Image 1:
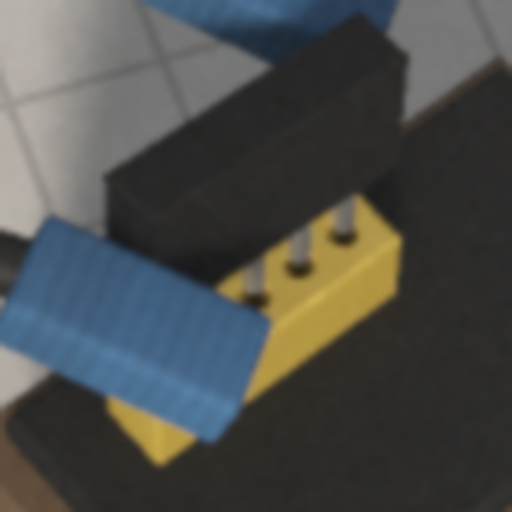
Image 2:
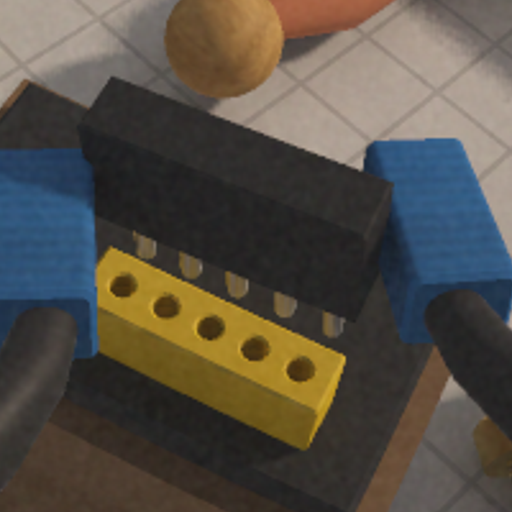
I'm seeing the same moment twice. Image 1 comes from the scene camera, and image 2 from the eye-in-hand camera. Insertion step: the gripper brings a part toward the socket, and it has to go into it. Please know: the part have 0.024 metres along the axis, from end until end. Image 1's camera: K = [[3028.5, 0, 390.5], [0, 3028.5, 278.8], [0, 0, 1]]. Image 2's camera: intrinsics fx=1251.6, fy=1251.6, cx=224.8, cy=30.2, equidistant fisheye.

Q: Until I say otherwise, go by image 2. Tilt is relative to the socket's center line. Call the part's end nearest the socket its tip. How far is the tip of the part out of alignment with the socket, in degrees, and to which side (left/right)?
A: 5 degrees, right
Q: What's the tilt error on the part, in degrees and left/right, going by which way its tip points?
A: 5° right
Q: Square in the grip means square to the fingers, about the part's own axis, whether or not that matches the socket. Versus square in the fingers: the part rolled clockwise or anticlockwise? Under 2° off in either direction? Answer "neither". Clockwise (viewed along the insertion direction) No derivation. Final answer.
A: clockwise
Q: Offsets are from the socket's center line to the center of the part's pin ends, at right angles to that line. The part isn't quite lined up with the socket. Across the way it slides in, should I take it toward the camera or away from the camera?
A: toward
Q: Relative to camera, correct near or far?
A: Near
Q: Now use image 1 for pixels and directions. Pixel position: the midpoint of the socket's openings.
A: [254, 295]
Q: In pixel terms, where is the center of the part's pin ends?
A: [253, 284]
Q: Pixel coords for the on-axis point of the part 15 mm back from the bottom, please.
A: [257, 177]
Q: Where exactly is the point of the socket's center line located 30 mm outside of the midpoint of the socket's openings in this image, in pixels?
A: [256, 107]
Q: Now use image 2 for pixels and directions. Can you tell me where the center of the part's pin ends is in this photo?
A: [237, 289]
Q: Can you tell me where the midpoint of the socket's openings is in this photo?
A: [209, 327]
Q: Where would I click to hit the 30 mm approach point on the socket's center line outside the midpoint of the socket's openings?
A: [230, 154]
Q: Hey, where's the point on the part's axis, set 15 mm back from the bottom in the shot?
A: [234, 208]
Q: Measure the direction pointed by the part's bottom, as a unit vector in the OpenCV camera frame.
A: [0.03, 0.65, 0.76]
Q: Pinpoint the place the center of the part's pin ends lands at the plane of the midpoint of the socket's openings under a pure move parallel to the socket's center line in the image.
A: [233, 320]
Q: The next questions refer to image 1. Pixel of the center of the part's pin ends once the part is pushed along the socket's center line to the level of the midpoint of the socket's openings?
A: [253, 321]
